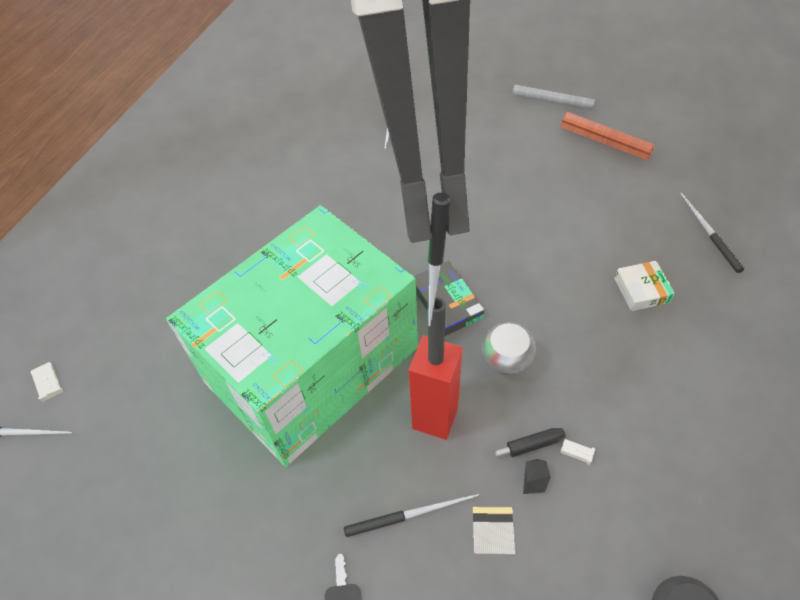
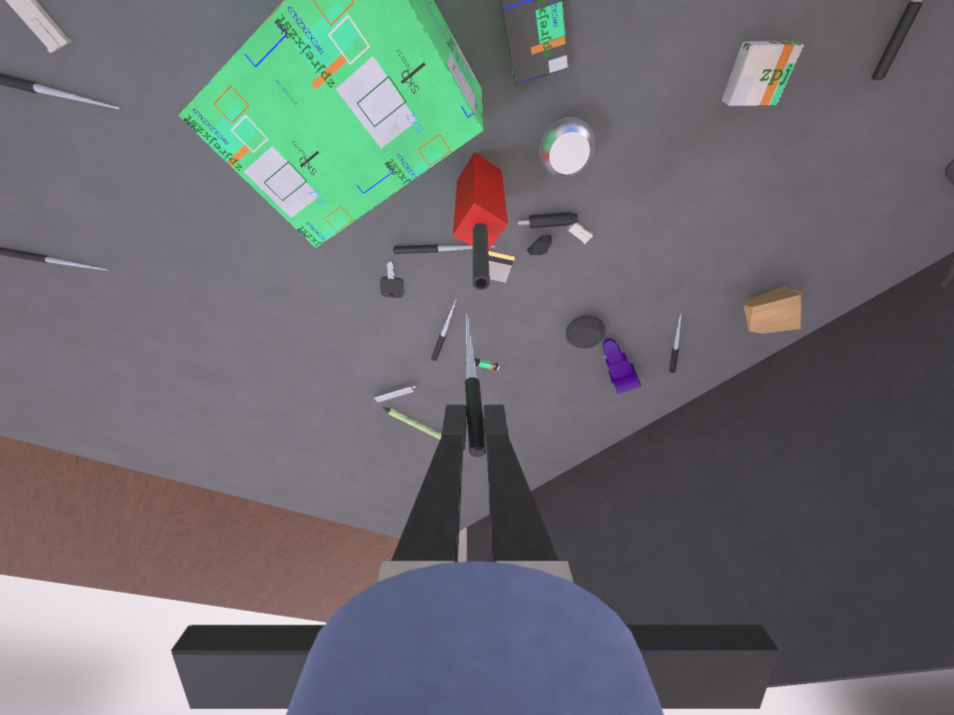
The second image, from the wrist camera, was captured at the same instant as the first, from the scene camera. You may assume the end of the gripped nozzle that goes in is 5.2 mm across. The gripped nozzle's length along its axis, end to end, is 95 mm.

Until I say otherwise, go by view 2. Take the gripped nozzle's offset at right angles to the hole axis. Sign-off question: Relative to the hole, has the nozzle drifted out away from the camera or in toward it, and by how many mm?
Out away from the camera, 16.9 mm

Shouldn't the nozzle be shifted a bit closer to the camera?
Yes

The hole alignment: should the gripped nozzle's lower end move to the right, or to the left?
right

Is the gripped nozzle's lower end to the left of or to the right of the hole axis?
left

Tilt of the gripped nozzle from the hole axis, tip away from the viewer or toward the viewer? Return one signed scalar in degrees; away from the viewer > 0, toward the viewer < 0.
1
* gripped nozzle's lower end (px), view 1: (429, 325)
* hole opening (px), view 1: (436, 304)
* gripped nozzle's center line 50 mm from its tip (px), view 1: (435, 265)
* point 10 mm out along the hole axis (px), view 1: (436, 293)
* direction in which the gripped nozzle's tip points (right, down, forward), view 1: [-0.03, 0.59, 0.81]
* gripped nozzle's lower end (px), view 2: (466, 314)
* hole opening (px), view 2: (481, 283)
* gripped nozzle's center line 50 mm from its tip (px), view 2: (471, 376)
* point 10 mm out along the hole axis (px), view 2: (481, 294)
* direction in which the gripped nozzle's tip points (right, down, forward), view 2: [-0.06, -0.69, 0.72]
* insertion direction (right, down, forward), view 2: [0.00, -0.71, 0.70]
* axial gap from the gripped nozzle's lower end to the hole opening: 7.3 mm
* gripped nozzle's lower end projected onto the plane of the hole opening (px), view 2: (467, 306)
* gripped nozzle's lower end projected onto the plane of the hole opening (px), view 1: (429, 332)

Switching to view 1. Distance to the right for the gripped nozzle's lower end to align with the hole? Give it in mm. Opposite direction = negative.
3.9

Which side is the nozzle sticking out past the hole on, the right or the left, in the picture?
left

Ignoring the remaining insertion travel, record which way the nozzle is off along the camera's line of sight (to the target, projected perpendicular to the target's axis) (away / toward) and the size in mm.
Toward, 18.4 mm

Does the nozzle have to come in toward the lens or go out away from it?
out
